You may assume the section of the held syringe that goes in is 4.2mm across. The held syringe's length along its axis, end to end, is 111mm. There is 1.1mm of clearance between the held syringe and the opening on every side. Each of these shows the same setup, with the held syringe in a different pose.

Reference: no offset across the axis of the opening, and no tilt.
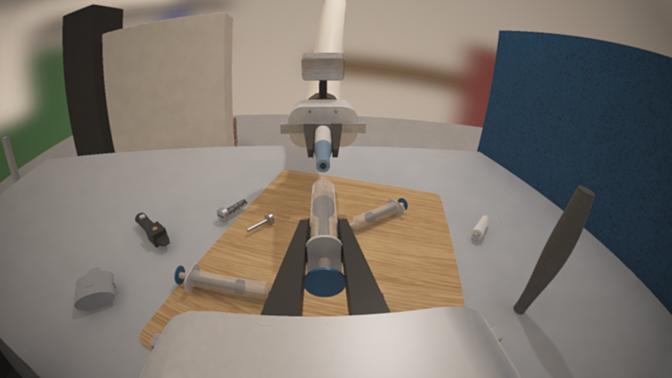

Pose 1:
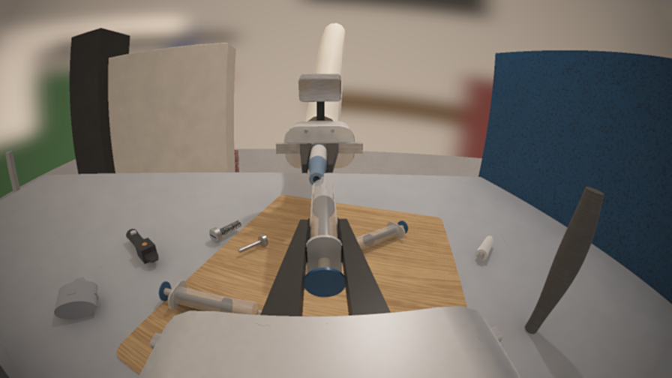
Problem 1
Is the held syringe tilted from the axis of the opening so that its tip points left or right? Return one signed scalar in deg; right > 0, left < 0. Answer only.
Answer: -1
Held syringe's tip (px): [323, 178]

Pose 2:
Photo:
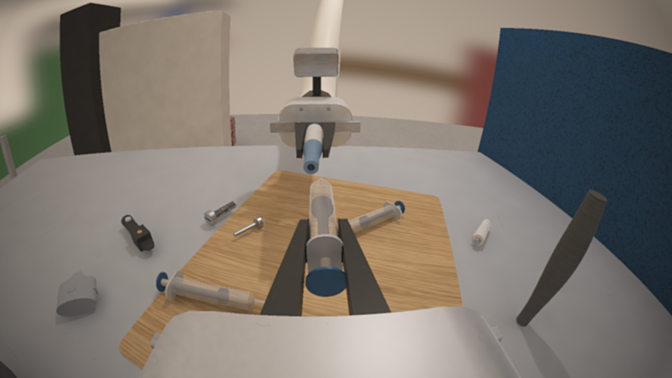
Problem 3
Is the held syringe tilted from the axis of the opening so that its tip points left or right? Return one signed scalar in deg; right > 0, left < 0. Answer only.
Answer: -1
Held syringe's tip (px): [320, 179]

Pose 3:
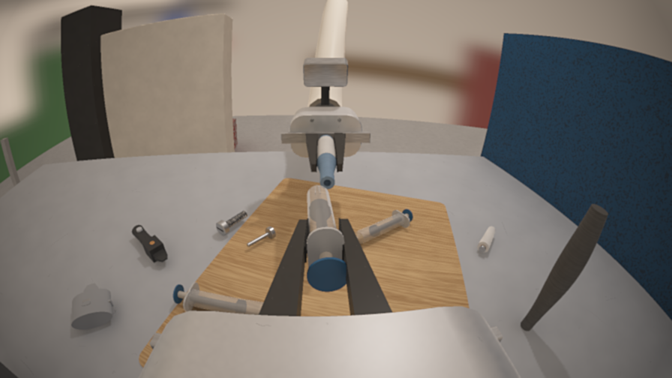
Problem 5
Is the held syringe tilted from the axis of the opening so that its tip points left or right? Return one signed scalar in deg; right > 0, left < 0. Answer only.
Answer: -4
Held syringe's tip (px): [316, 186]

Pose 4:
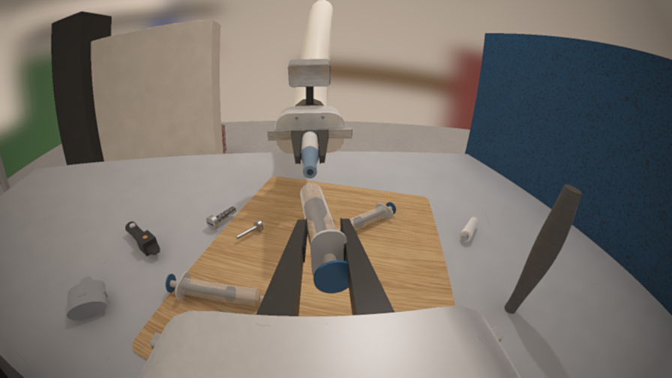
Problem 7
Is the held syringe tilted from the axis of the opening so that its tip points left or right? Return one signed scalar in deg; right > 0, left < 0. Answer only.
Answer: -6
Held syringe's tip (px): [308, 184]

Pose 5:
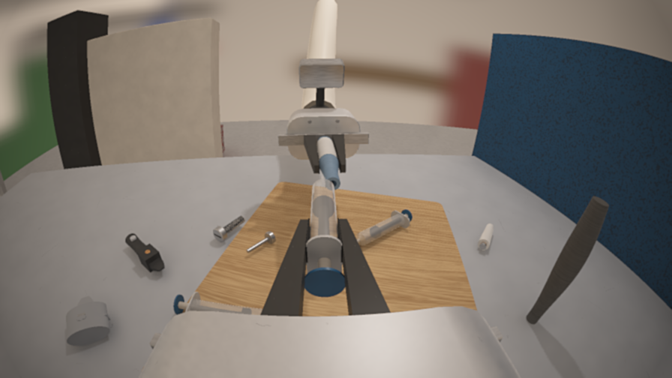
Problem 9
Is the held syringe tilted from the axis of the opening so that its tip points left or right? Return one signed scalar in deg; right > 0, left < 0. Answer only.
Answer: 3
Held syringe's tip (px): [323, 178]

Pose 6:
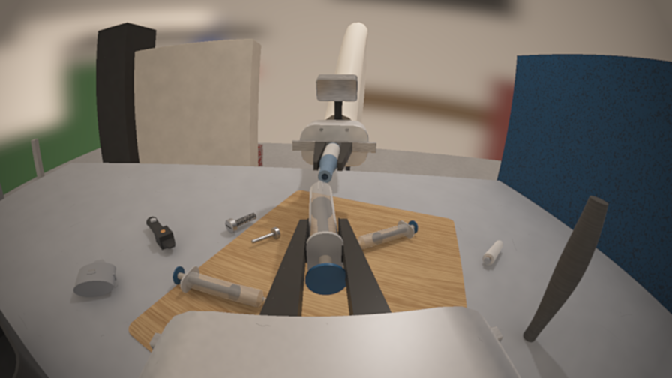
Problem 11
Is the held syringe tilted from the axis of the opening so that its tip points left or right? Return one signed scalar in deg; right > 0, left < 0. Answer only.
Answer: -9
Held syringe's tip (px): [320, 182]

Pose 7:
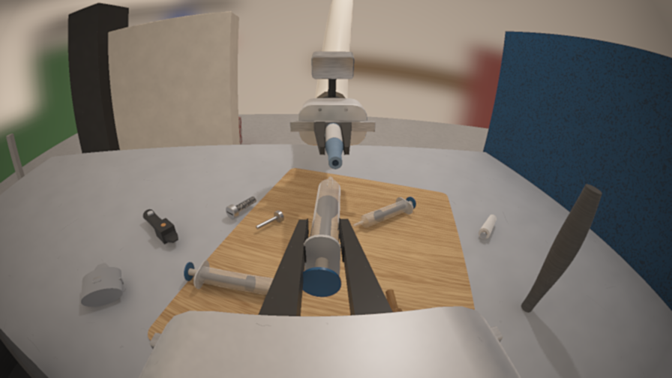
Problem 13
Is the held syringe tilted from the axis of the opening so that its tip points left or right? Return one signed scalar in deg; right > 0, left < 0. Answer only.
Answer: 3
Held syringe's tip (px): [330, 178]
